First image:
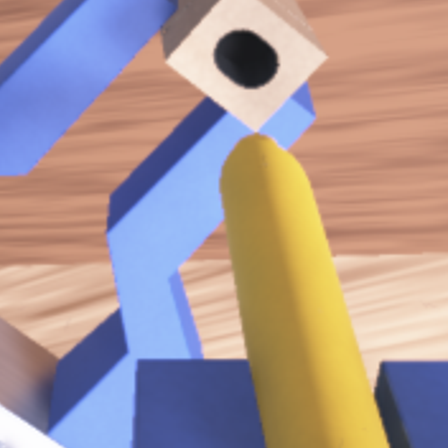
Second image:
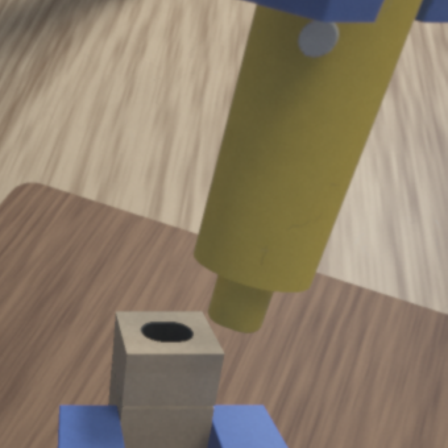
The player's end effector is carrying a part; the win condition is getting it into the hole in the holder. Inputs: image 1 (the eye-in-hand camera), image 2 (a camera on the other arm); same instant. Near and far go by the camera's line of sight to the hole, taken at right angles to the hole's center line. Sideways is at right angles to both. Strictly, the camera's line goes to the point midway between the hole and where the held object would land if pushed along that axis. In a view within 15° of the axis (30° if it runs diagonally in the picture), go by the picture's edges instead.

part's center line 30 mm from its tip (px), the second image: (313, 68)
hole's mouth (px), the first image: (246, 59)
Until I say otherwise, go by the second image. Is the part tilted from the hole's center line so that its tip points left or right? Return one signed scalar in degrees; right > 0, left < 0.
-5
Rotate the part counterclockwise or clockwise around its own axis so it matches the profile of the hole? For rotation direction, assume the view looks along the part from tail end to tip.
counterclockwise
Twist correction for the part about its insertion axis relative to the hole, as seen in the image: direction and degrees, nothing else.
counterclockwise 30°
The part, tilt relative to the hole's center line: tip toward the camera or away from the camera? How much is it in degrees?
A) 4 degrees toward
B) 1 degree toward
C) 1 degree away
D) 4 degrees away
D
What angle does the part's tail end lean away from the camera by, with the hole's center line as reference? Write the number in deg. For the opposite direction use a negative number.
-4
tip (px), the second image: (233, 319)
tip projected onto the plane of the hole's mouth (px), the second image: (226, 357)
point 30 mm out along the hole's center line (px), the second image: (195, 108)
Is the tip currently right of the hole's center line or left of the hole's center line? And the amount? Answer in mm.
right, 8 mm
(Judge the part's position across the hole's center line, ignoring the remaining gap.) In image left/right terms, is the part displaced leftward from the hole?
No
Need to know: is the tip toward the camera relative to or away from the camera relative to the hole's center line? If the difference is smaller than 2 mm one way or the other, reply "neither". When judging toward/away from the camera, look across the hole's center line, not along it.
toward
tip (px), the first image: (257, 159)
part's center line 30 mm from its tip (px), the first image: (301, 348)
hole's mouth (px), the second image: (166, 331)
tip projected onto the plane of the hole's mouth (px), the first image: (250, 137)
